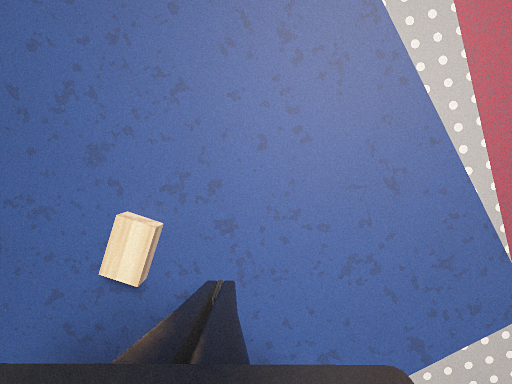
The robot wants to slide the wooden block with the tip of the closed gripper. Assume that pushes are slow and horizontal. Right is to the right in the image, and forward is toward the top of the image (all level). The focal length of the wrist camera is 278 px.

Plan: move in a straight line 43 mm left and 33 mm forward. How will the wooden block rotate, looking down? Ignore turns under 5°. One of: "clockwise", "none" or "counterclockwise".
counterclockwise

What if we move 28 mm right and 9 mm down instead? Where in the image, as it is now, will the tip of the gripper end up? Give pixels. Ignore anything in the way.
(268, 285)

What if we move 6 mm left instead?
(209, 291)
